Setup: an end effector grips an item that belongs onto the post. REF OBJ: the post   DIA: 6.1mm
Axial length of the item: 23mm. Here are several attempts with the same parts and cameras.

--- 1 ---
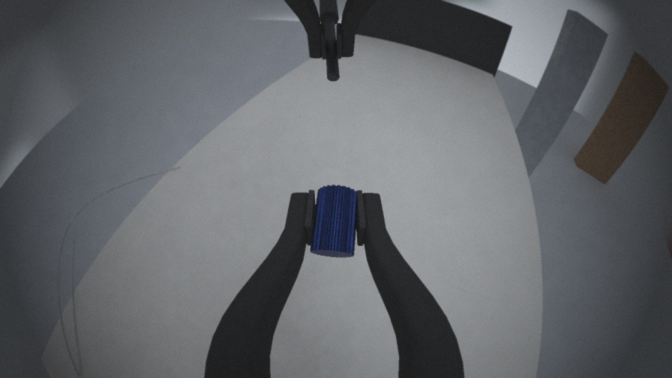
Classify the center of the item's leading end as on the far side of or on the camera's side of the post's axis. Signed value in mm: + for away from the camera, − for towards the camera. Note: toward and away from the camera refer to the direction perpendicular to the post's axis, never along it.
4.3
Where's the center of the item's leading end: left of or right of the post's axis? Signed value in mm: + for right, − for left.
-1.1
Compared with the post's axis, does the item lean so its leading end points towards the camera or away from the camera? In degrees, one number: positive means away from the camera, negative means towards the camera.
4
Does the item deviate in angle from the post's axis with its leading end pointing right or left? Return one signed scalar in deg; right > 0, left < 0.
8

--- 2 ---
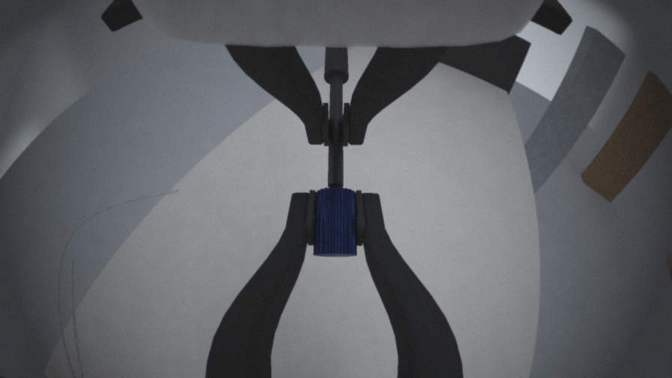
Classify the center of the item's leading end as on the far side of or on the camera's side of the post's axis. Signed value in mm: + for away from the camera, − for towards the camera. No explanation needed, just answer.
0.0
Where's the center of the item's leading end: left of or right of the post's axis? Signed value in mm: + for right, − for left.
0.0
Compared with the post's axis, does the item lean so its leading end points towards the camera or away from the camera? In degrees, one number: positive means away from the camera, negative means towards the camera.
0
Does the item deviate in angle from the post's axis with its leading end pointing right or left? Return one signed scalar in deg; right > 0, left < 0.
0

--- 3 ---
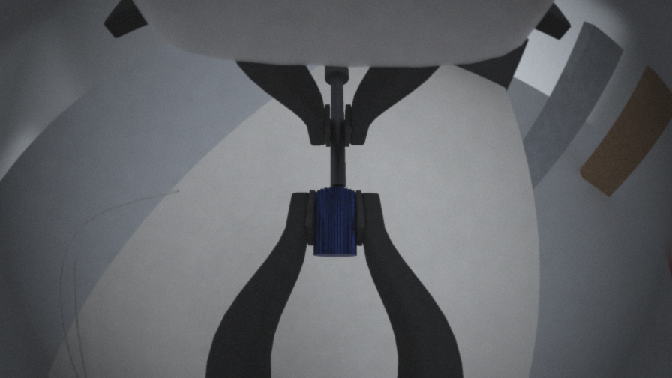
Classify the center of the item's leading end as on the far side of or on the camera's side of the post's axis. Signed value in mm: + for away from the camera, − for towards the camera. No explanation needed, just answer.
-1.7
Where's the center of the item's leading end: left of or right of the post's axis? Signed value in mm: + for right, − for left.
-1.1
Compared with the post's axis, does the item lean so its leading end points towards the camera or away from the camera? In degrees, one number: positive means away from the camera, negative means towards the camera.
1
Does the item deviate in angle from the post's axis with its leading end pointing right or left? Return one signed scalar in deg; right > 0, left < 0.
1

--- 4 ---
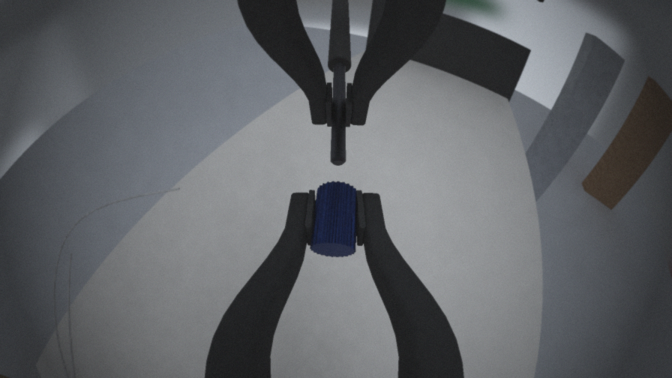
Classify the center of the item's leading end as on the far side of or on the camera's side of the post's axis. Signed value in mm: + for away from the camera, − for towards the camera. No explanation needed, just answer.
3.4
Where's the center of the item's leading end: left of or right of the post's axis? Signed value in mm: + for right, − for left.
-0.1
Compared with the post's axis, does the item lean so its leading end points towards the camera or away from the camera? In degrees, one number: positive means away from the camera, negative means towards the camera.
10
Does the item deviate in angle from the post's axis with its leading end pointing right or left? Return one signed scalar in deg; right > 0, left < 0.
3

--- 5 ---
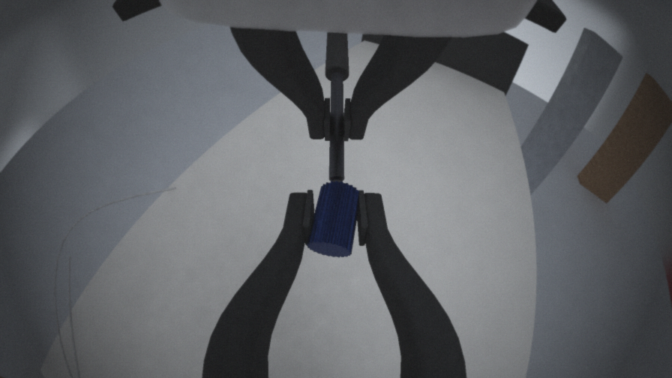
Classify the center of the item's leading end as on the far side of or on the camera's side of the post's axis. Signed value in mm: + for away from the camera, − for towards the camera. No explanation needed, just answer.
-0.2
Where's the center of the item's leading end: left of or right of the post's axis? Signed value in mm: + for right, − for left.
1.5
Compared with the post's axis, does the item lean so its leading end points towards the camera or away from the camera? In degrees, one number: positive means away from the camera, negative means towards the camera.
12
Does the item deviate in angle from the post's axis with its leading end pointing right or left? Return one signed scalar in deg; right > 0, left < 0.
10

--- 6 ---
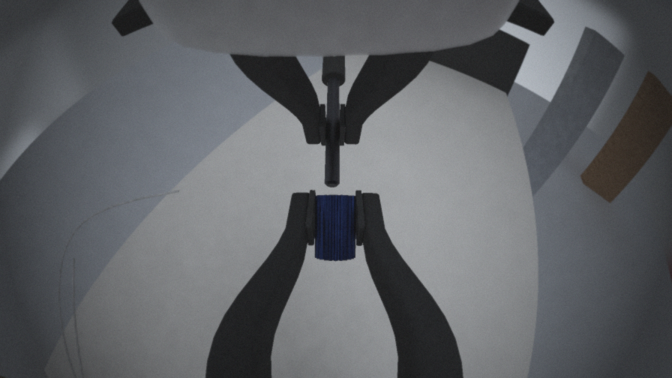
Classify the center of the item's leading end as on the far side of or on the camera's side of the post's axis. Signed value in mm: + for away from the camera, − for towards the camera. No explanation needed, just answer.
-3.7
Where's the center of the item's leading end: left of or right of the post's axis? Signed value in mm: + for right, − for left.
1.4
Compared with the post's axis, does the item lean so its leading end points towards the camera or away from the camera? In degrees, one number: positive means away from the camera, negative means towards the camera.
-15
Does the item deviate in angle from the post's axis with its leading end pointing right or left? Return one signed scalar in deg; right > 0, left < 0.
0

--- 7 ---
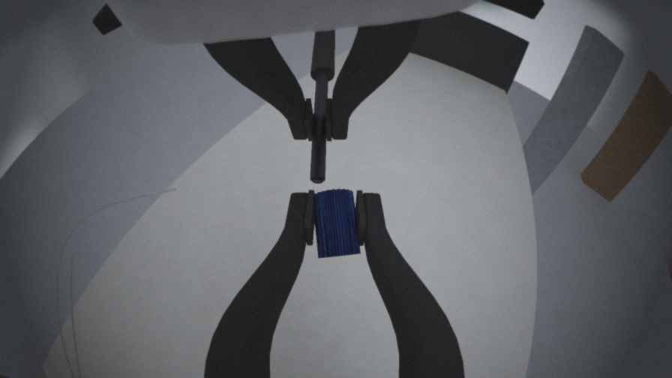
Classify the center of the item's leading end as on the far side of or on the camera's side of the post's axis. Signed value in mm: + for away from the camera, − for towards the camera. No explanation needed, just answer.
-0.9
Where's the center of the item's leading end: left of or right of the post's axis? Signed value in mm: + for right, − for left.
5.9
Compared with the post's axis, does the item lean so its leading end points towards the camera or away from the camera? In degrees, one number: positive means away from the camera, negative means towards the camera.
-4
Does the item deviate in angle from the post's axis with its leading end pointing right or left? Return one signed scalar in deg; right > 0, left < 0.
-7

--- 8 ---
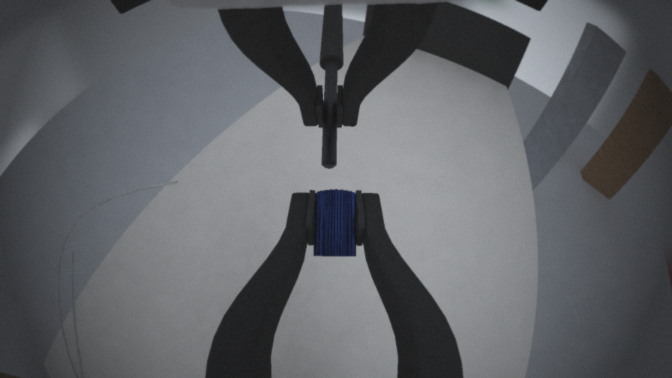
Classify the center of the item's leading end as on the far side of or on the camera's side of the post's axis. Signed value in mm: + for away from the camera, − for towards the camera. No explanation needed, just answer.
0.3
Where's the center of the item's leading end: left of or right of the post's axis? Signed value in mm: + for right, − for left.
2.7
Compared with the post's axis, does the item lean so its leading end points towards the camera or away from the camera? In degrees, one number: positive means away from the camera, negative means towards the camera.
-3
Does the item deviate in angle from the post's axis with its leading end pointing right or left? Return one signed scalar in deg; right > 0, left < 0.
0
